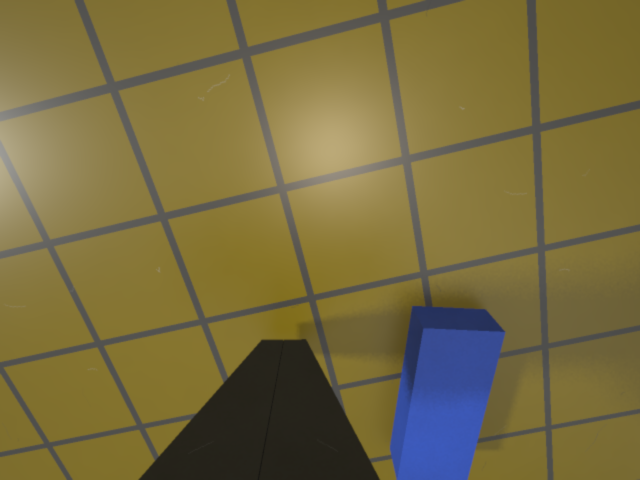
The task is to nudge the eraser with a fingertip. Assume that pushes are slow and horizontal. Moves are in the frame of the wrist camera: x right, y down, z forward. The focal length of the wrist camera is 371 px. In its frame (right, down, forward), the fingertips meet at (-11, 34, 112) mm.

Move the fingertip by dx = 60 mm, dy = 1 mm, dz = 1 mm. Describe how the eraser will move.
It slides, and turns clockwise by about 45° (seen from above).

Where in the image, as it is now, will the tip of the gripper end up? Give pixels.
(480, 354)

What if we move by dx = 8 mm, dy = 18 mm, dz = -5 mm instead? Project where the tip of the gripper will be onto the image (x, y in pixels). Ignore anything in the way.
(310, 421)

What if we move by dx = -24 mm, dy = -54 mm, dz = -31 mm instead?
(160, 150)

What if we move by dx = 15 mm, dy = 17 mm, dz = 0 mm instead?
(334, 409)

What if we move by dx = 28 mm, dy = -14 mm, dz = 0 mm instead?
(378, 306)
